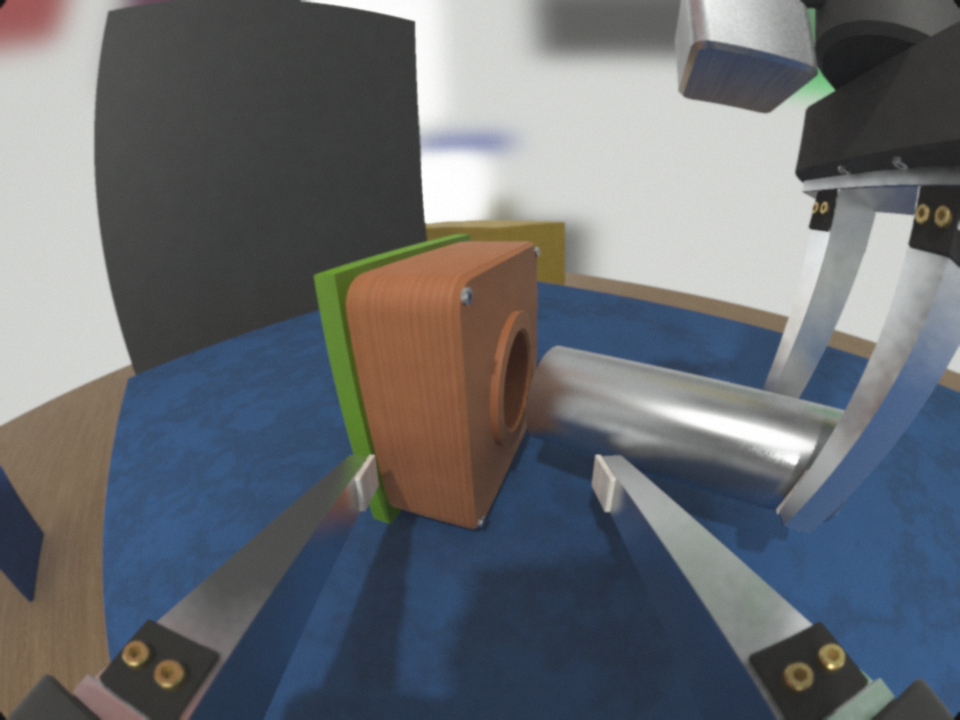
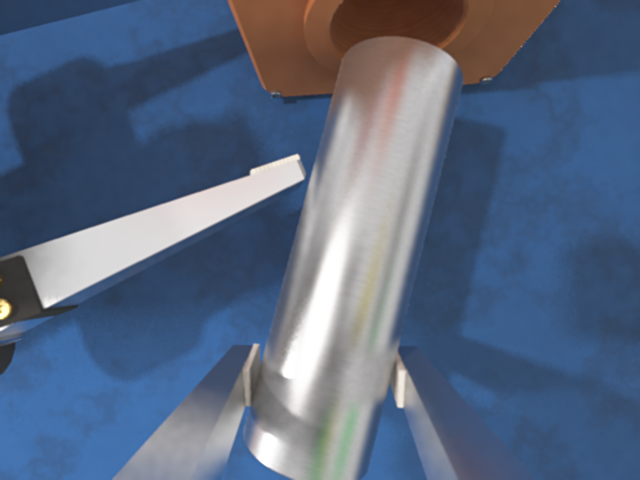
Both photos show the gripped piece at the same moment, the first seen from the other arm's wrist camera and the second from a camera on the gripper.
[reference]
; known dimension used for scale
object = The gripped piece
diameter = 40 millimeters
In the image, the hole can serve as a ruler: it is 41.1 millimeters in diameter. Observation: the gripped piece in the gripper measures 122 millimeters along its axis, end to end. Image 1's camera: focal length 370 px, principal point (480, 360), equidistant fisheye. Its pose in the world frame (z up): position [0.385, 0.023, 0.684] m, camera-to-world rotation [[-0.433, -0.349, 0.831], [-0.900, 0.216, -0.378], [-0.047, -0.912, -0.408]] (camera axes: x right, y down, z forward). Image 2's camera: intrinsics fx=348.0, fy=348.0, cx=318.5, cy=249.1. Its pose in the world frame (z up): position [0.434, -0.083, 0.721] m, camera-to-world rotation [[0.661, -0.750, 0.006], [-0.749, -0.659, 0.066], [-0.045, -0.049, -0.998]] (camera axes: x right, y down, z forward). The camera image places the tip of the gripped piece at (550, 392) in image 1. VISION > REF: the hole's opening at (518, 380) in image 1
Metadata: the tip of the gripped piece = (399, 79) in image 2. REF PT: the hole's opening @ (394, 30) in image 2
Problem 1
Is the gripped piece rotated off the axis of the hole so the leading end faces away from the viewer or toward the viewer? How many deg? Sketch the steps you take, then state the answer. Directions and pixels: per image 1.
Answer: If it were straight, the gripped piece would be seen about 82° from end-on
It's seen about 66° from end-on
Its tail end leans 82 - 66 = 16° toward the viewer, so its leading end points away from the viewer
Answer: Away, 16°
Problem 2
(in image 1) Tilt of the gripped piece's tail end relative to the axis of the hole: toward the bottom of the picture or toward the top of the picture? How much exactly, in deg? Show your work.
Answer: Leading end at (550, 392)
50 mm back along its center line: (666, 423)
If it were straight, that would be at (668, 406)
The difference has a component of 16.4 px toward the bottom of the picture
At about 2.58 px/mm, that's 16.4 / 2.58 = 6.4 mm
Its tail end leans asin(6.4 / 50) = 7° that way, so its leading end points toward the top of the picture
Answer: Down, 7°
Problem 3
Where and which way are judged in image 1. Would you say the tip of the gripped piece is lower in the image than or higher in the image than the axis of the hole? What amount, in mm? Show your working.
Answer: Leading end at (550, 392), hole at (518, 380)
Gap along the axis ≈ 13.2 mm
Pushed straight in, it lands at (519, 389)
Its miss has a component of 8.8 px toward the bottom of the picture
Scale that way ≈ 2.37 px/mm
Offset = 8.8 / 2.37 = 3.7 mm
Answer: Lower, 3.7 mm
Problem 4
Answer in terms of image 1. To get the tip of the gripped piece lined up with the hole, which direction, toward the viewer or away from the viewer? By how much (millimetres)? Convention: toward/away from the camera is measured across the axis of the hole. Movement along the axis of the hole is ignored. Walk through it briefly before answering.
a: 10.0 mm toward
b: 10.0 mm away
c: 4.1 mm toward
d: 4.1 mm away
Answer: Image 1: leading end at (550, 392), hole at (518, 380)
Image 2: leading end at (399, 79), hole at (394, 30)
Let g be the gap along the axis, d the offset away from image 1's camera, and s the offset downward in image 1
s ≈ 3.7 mm
In image 1 it looks 13.8 mm out along the axis: 0.97 g + 0.23 d = 13.8
In image 2 it looks 0.7 mm across the axis (right is positive): 0.76 d - 0.65 s = 0.7
Solving: g = 13.3 mm, d = 4.1 mm
Answer: c
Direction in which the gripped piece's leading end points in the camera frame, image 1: [-0.79, -0.20, 0.58]
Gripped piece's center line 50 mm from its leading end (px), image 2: (362, 224)
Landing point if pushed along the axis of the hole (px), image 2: (397, 40)
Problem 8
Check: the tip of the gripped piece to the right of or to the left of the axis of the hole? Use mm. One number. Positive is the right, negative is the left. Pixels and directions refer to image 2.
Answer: 0.7
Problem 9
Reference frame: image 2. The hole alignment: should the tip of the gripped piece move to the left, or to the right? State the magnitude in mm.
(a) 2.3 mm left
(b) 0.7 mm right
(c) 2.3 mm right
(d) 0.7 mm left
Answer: d
